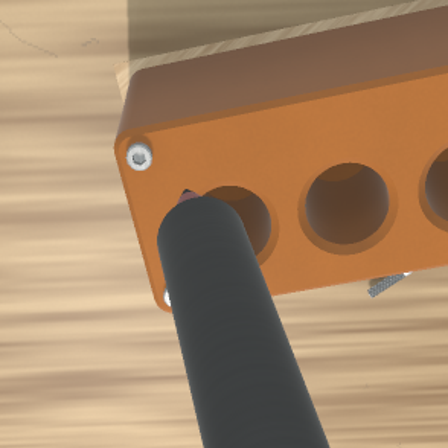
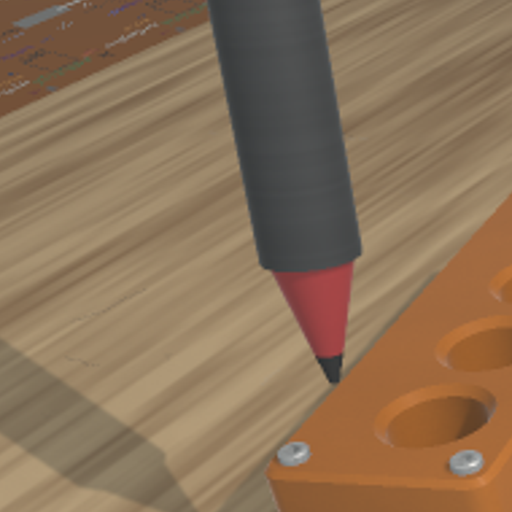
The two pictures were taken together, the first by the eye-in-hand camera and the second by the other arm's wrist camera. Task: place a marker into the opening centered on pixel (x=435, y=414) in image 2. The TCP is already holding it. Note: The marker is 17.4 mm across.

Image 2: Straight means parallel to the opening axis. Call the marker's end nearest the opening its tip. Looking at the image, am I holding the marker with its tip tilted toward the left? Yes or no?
Yes

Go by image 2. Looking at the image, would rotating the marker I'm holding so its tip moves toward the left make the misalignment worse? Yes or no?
Yes

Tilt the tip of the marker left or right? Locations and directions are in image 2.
Right

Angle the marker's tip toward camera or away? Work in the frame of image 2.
away

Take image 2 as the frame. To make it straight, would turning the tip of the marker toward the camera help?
No

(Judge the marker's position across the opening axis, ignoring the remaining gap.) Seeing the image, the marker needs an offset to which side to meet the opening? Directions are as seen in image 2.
The right
